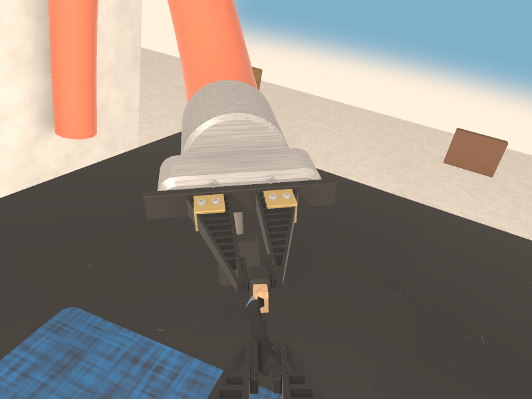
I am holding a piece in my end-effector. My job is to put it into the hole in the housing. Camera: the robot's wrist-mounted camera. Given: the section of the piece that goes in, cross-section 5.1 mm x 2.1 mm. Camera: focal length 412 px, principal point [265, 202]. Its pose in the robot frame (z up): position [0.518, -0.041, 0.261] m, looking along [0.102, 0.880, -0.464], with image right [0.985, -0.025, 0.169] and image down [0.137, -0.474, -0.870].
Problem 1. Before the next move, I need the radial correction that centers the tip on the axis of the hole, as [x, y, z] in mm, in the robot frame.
[4.3, 0.0, 0.0]

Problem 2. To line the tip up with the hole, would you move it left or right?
right

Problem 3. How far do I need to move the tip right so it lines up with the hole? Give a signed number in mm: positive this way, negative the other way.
4

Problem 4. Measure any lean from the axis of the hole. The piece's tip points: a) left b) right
a

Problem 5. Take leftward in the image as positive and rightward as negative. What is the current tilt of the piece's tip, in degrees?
5.9°

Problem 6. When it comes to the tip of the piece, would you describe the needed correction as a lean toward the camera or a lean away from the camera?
Toward

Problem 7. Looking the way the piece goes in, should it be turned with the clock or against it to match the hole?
Against it

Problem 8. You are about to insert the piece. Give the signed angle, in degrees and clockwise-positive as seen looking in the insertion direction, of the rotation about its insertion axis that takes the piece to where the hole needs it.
-30.0°
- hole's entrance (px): [261, 302]
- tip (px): [250, 301]
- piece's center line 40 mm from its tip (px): [266, 356]
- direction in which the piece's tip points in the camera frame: [-0.16, -0.20, 0.97]

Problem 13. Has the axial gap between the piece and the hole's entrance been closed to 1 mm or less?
yes
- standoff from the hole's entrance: 0 mm
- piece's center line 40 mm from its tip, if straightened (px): [254, 366]
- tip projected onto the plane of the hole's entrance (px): [250, 301]
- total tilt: 7.4°
